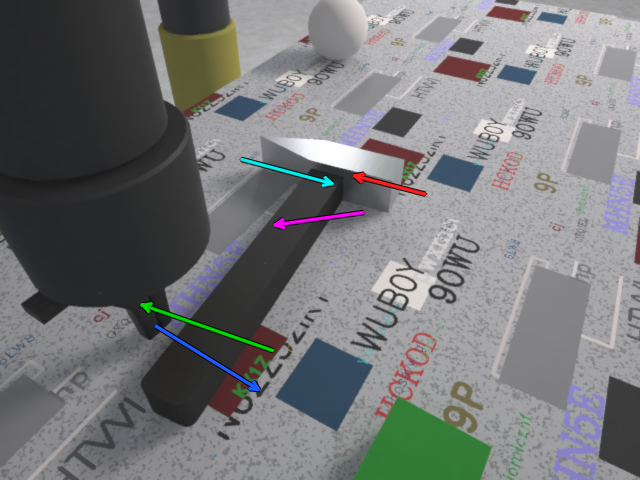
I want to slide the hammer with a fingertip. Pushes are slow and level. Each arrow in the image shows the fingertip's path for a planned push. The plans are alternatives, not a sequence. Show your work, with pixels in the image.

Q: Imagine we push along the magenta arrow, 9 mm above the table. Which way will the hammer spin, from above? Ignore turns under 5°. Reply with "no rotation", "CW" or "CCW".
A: Center of mass: (333, 179)
Path: (363, 212) to (275, 224)
Looking along the push, its line passes 34 mm left of the center of mass.
Pushing on the left turns it clockwise.
Answer: CW

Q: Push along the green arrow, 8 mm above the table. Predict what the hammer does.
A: Center of mass: (333, 179)
Path: (272, 350) to (142, 304)
Looking along the push, its line passes 142 mm left of the center of mass.
Pushing on the left turns it clockwise.
Answer: It slides, and turns clockwise by about 25° (seen from above).
